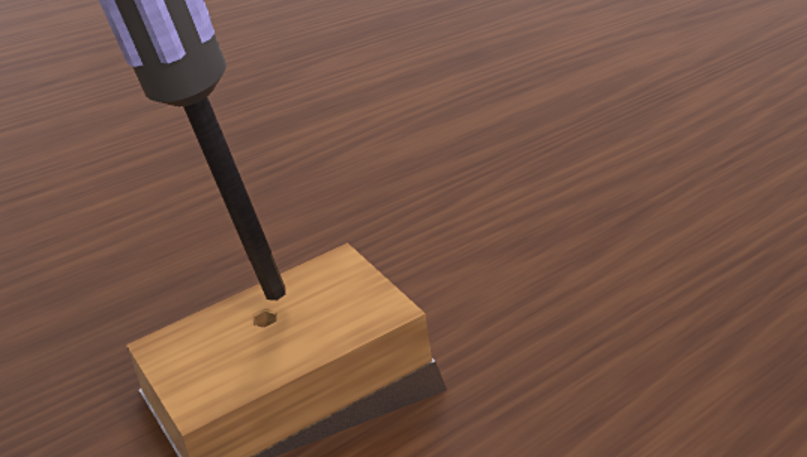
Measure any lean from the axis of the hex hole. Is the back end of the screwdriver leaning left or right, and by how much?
Left, 7.6°
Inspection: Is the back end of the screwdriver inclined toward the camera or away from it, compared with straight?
The back end is inclined 1.9° toward the camera.
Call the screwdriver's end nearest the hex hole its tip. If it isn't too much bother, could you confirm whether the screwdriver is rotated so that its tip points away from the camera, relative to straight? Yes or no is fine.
Yes
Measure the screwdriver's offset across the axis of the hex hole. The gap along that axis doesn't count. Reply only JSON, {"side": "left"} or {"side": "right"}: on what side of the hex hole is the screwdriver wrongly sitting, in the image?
{"side": "right"}
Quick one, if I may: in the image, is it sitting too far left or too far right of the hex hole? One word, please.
right
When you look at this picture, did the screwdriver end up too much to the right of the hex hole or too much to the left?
right
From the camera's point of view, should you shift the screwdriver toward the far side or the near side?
The near side
